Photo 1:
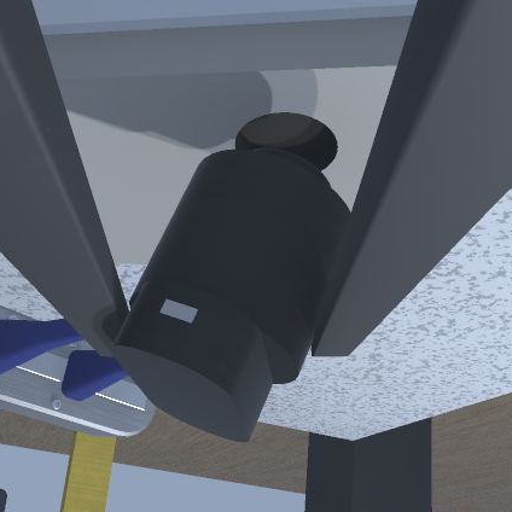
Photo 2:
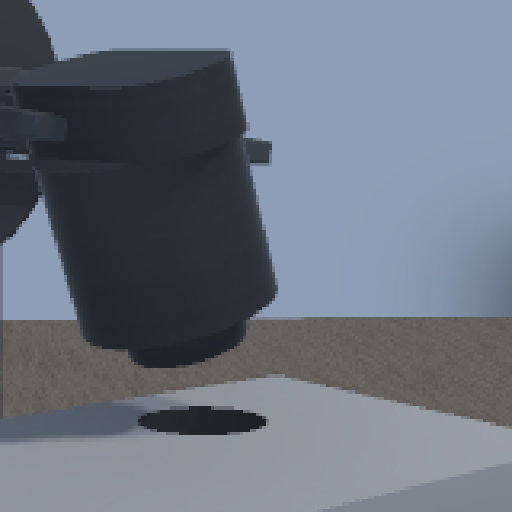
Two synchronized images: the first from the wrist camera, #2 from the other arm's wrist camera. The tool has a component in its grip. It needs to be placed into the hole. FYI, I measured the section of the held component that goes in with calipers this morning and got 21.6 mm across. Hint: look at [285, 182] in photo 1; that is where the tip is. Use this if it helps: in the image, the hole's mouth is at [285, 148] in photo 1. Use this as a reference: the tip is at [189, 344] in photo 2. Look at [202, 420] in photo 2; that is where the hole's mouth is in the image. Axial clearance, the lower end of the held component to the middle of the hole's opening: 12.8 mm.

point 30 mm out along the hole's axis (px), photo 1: [276, 269]
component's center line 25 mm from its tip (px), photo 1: [239, 284]
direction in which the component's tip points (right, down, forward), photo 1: [0.39, -0.88, 0.28]
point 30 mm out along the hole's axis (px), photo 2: [205, 251]
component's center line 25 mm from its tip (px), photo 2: [155, 211]
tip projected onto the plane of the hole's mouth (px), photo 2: [188, 414]
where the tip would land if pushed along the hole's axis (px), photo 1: [289, 131]

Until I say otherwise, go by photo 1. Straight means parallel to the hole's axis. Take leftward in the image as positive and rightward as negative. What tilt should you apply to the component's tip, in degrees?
18°

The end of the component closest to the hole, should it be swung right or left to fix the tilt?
It should be swung left.

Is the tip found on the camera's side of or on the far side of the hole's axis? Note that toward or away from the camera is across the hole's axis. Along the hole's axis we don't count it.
camera's side

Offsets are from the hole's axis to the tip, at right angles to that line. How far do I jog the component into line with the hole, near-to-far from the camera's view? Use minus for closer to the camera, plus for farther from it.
+5.4 mm

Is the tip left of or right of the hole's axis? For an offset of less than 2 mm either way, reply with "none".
none

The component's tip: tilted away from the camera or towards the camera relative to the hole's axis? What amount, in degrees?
1° towards

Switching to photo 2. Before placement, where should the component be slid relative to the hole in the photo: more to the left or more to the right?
It should be slid more to the right.

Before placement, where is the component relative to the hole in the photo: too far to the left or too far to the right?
It's too far to the left.

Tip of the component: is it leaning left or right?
Right.
